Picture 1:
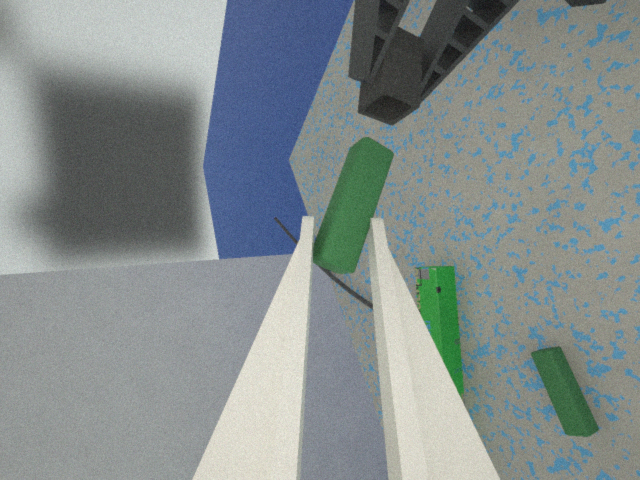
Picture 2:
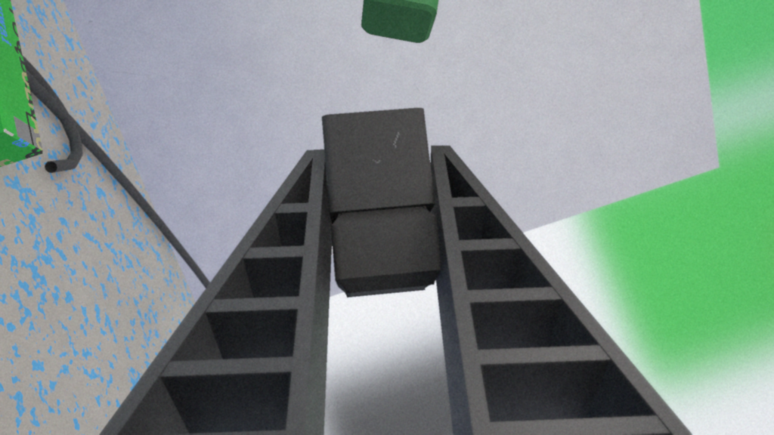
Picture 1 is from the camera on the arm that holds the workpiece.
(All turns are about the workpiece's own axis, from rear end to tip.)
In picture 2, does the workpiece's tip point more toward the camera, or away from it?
toward
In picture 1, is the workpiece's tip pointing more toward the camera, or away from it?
away
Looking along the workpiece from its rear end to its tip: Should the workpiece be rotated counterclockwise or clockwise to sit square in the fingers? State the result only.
counterclockwise
